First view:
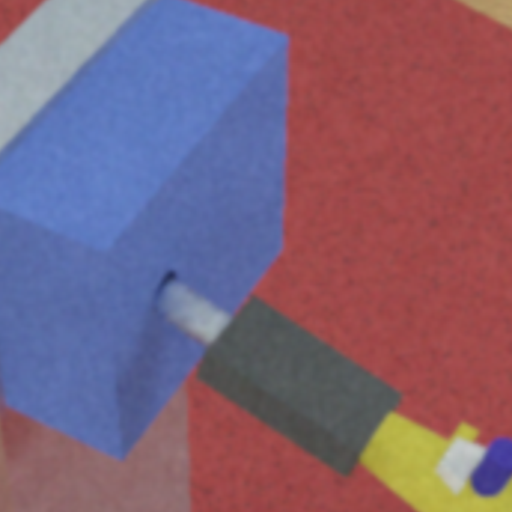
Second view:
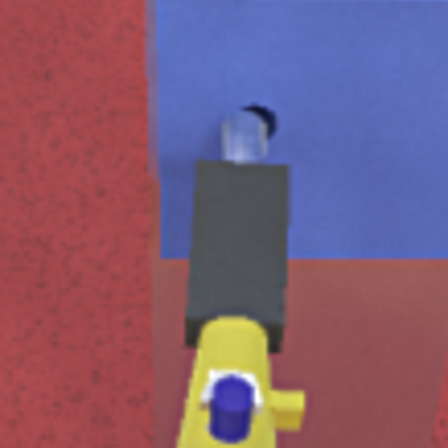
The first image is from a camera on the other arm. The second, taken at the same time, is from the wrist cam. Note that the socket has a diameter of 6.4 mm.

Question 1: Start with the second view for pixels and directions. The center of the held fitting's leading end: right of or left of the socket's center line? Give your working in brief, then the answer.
Tip at (245, 121), socket at (254, 124)
Gap along the axis ≈ 0.6 mm
Pushed straight in, it lands at (244, 118)
Its miss has a component of 9.8 px left
Scale that way ≈ 7.26 px/mm
Offset = 9.8 / 7.26 = 1.3 mm
Answer: left
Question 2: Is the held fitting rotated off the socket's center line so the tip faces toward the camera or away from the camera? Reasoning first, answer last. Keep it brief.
Tip at (245, 121)
30 mm back along its center line: (235, 301)
If it were straight, that would be at (251, 266)
The difference has a component of 38.5 px away from the camera
At about 6.1 px/mm, that's 38.5 / 6.1 = 6.3 mm
Its tail end leans asin(6.3 / 30) = 12° that way, so its tip points toward the camera
Answer: toward
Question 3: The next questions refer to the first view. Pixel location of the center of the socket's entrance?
(164, 291)
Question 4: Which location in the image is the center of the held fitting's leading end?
(163, 295)
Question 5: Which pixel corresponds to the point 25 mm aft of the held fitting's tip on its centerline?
(313, 395)
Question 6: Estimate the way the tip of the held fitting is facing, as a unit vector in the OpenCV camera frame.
[-0.80, -0.53, 0.27]
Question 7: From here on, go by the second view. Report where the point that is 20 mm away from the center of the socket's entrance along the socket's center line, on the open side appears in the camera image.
(259, 216)
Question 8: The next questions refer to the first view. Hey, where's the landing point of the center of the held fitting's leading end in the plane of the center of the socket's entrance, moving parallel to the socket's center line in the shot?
(159, 293)
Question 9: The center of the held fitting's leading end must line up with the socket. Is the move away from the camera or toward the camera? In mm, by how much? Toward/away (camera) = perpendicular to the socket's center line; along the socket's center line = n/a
away, 1.6 mm
